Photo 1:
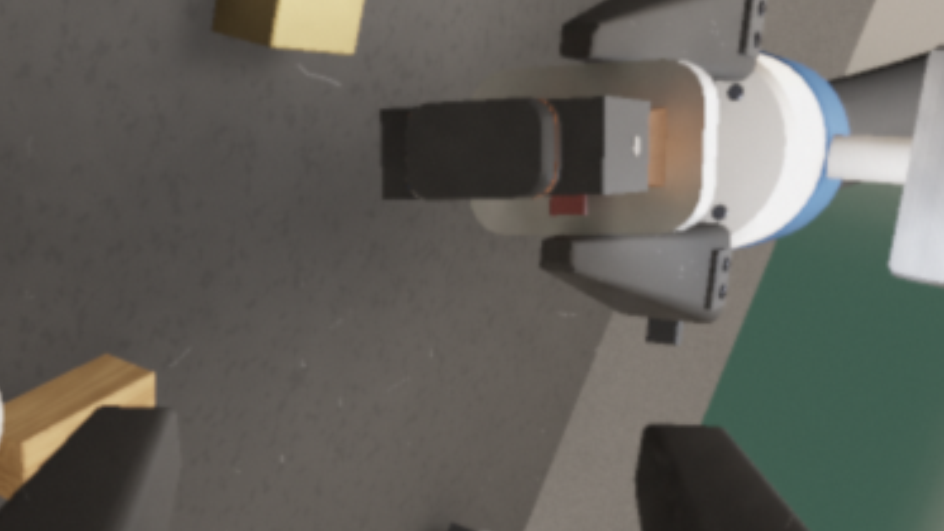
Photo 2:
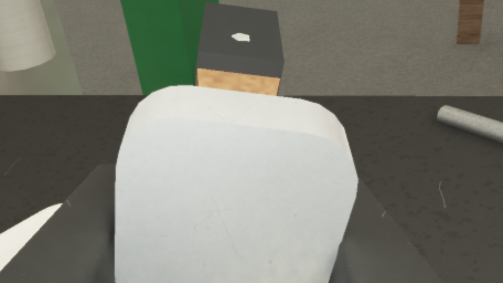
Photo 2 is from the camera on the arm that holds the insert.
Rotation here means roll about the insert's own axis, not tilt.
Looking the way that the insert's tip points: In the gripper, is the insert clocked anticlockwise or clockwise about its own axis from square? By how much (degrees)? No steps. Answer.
5 degrees clockwise

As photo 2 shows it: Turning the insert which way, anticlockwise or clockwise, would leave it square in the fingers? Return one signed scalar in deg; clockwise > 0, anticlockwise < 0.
-5

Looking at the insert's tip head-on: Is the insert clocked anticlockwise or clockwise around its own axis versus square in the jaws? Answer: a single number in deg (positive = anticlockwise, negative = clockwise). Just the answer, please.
+5
